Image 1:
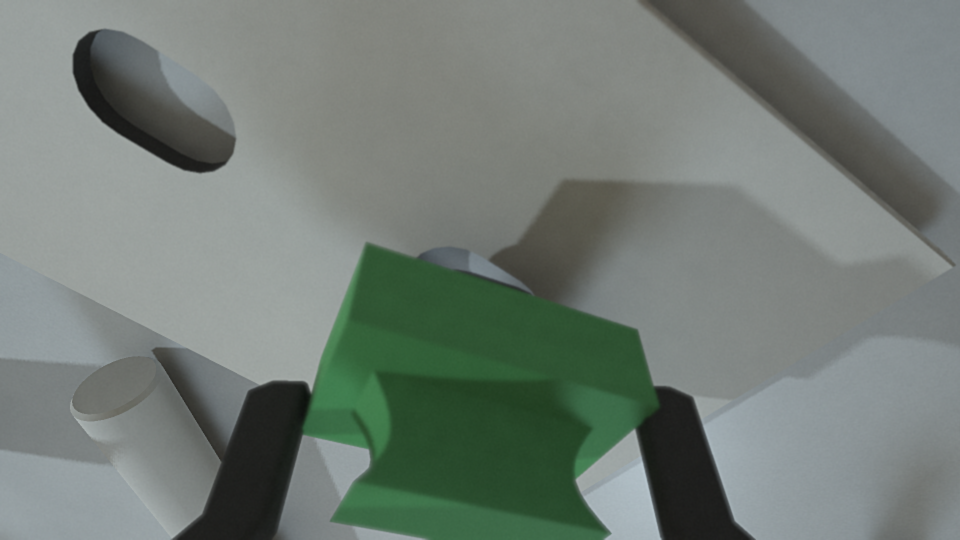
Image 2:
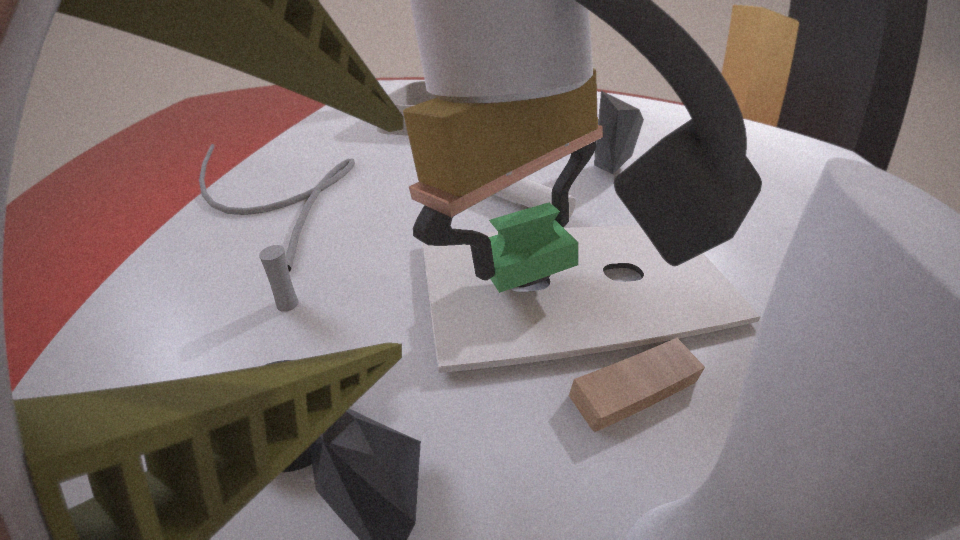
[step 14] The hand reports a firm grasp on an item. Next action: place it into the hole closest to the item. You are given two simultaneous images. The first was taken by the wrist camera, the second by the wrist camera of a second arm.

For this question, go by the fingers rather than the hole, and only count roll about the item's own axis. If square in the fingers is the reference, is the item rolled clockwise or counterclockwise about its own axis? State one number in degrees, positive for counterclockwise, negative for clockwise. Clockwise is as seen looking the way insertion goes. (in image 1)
-22.6
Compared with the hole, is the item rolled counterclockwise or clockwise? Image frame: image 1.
Counterclockwise
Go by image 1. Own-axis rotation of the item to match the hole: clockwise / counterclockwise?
Clockwise
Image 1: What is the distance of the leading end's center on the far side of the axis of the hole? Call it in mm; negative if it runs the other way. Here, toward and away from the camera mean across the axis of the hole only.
-2
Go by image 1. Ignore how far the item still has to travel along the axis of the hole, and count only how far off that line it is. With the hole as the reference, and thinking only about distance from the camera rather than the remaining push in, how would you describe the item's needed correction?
Further from the camera
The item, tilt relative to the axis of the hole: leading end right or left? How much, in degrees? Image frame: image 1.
8.5 degrees left
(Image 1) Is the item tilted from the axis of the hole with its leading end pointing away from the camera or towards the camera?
Towards
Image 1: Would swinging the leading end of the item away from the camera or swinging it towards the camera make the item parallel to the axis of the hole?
Away
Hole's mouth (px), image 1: [472, 299]
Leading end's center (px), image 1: [475, 311]
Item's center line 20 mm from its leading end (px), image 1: [473, 427]
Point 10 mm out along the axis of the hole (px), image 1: [462, 341]
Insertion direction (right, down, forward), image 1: [0.14, -0.59, 0.80]
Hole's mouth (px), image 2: [526, 280]
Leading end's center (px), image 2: [529, 274]
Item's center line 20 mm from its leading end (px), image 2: [526, 239]
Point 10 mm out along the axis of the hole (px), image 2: [529, 263]
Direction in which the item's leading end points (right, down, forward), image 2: [0.13, 0.79, 0.60]
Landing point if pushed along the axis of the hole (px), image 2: [528, 283]
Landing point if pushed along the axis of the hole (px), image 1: [479, 291]
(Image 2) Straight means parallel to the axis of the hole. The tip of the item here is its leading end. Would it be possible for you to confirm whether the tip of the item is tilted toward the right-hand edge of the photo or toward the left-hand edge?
It is tilted toward the right-hand edge.
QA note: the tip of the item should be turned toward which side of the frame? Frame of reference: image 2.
Left
